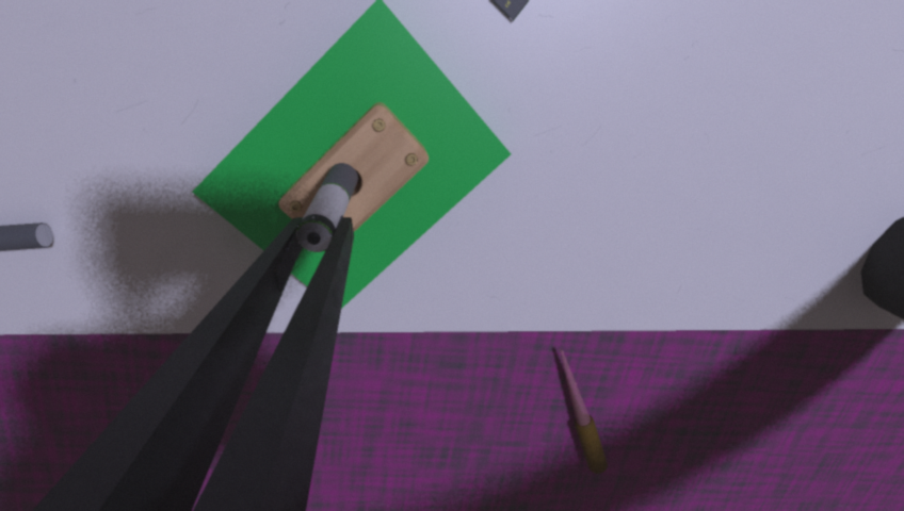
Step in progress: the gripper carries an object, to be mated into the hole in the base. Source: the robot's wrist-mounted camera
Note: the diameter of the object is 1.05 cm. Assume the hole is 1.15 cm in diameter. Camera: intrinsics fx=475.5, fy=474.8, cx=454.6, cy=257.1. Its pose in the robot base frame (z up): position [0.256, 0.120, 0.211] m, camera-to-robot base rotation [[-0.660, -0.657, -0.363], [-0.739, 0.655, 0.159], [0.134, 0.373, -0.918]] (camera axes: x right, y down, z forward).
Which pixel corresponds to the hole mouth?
(346, 182)
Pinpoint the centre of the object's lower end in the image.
(343, 176)
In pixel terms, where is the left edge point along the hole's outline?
(330, 182)
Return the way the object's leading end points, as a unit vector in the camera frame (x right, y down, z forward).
[-0.01, -0.54, 0.84]
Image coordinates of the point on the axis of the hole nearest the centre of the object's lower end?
(345, 185)
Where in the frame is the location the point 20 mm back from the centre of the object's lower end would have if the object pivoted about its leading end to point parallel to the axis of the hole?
(338, 189)
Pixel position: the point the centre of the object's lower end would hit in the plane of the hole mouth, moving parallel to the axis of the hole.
(344, 173)
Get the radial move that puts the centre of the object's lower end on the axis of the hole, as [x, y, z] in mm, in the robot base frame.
[-2.7, 1.9, 0.0]
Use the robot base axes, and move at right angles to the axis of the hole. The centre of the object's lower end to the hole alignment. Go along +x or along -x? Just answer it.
-x
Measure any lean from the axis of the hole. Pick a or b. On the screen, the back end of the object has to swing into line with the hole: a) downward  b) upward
b
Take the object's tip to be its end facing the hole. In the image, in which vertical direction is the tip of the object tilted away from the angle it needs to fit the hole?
Up
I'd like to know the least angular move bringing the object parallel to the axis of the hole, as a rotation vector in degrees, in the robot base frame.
[12, 3, 0]
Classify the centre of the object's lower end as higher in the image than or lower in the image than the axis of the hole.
Higher
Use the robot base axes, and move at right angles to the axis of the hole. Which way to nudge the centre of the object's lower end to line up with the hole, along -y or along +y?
+y
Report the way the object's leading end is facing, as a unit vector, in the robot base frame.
[0.05, -0.21, -0.98]
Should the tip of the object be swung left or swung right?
It should be swung left.
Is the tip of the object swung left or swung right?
It's swung right.
